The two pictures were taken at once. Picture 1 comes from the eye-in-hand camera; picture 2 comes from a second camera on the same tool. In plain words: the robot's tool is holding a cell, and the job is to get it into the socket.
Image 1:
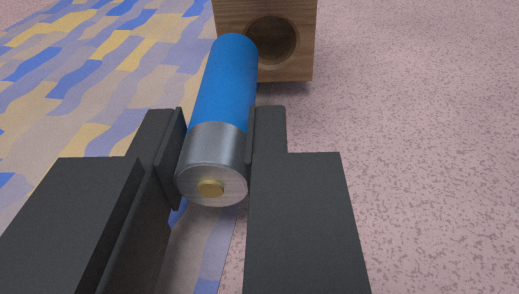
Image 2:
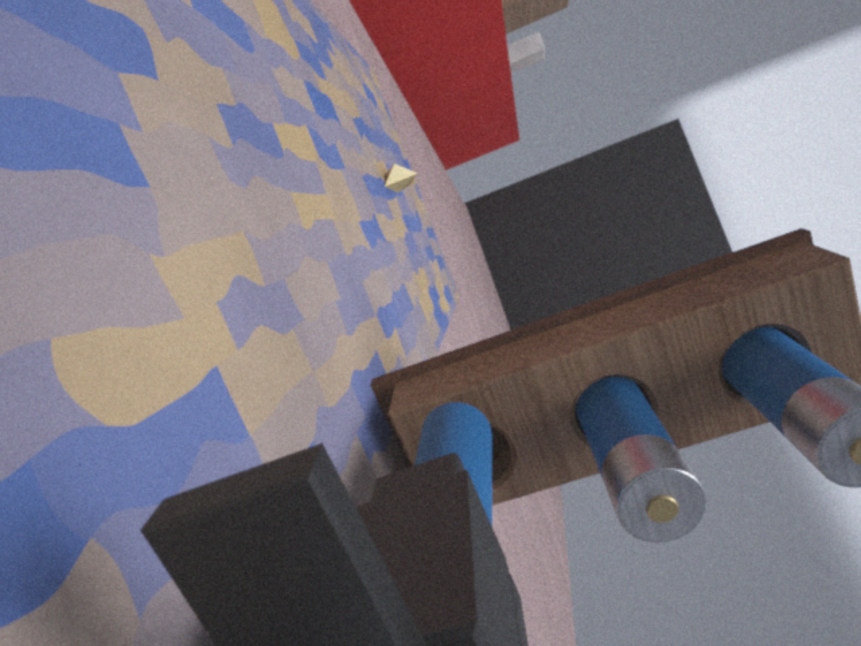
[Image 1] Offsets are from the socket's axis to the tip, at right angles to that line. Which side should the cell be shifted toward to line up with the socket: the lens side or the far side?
the lens side
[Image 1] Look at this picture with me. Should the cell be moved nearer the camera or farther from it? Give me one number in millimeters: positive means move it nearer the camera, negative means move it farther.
+3.1 mm
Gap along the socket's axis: 9.3 mm
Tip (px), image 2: [456, 432]
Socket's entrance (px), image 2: [475, 457]
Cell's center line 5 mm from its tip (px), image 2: [455, 441]
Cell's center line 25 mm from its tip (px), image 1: [228, 90]
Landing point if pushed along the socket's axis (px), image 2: [456, 418]
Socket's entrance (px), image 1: [270, 43]
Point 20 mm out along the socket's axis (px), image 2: [476, 494]
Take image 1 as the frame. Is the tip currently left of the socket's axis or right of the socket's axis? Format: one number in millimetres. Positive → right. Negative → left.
-15.2
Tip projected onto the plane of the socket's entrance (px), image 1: [236, 45]
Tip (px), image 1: [234, 55]
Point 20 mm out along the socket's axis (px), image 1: [269, 66]
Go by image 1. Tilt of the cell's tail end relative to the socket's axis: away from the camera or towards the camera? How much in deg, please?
2° away
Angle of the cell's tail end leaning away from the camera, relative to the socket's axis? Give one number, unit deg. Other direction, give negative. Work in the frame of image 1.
2
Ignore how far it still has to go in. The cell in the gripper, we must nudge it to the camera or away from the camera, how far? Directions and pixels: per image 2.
Away from the camera, 14.4 mm.
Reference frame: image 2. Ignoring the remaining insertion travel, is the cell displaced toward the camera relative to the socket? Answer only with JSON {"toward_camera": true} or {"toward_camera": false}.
{"toward_camera": true}
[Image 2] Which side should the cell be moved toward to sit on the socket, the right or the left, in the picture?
right
